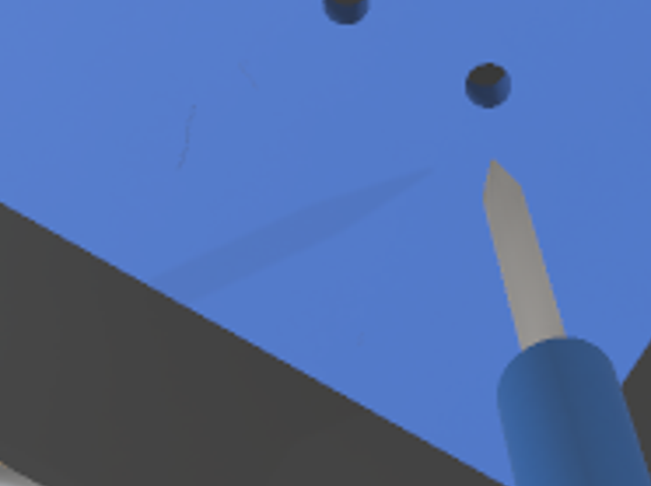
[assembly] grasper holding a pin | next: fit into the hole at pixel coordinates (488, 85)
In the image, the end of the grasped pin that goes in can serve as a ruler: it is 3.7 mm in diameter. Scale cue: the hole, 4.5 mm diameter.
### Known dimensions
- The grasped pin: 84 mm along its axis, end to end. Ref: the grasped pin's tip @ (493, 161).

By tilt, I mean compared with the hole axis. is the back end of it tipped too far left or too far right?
right
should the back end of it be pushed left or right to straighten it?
left
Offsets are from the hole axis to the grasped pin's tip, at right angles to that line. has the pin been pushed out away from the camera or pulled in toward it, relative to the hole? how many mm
pushed out away from the camera, 6 mm
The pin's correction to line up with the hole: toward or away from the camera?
Toward
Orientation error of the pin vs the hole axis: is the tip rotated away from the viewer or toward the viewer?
toward
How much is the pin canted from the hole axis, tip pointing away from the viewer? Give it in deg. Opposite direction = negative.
-7
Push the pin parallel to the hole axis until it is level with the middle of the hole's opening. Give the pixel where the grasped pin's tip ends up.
(491, 146)
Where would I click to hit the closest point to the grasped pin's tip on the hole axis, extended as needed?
(490, 99)
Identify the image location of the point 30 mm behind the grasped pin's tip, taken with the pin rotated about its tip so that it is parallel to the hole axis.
(514, 343)
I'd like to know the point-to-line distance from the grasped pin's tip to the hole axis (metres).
0.006 m
